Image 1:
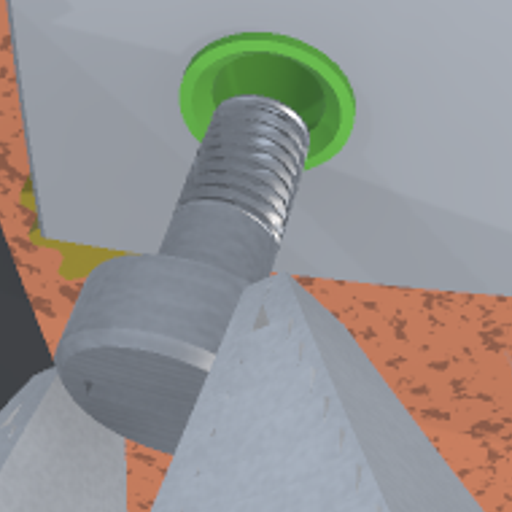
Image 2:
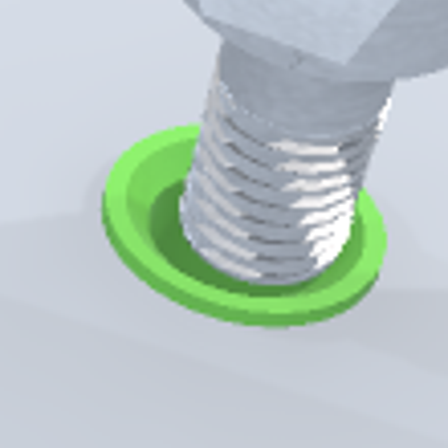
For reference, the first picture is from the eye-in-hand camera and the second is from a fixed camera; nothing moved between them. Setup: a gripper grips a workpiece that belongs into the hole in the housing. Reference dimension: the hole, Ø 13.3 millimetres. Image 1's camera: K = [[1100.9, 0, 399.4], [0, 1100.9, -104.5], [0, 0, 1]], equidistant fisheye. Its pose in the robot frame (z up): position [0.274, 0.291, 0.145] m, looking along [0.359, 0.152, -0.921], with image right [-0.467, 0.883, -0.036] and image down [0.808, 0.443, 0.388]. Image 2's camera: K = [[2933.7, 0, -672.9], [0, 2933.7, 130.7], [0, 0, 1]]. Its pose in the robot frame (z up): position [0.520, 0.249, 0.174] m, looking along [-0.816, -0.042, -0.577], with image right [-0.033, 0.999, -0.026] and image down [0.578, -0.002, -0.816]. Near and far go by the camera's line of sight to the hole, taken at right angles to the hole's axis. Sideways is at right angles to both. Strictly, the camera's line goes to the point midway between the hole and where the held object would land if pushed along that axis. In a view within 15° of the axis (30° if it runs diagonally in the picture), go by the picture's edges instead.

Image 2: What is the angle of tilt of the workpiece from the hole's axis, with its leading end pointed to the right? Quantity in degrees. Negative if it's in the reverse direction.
1
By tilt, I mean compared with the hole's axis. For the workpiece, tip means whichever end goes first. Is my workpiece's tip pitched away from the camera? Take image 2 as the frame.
Yes.
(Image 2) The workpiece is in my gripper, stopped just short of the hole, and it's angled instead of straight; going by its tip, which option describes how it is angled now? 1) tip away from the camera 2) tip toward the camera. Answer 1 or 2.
1
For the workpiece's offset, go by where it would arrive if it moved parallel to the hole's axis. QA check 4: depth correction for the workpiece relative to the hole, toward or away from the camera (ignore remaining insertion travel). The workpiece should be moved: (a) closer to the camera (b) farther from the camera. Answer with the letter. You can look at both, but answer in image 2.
b
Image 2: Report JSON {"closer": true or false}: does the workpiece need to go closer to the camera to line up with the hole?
{"closer": false}
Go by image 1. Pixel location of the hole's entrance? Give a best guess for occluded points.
(265, 110)
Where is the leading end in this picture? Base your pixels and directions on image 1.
(261, 128)
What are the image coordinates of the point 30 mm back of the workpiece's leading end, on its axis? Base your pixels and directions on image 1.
(187, 343)
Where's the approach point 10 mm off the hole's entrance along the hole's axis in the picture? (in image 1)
(252, 170)
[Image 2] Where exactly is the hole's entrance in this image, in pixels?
(244, 215)
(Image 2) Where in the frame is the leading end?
(260, 226)
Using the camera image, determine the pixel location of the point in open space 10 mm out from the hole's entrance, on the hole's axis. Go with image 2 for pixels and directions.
(276, 113)
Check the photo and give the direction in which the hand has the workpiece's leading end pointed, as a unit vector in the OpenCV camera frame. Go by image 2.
[0.05, 0.67, 0.74]
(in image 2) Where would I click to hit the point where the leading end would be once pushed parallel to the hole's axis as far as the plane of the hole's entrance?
(257, 235)
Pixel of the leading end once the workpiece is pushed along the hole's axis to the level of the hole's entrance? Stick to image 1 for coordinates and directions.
(262, 123)
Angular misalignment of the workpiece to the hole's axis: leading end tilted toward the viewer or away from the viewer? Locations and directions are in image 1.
Toward
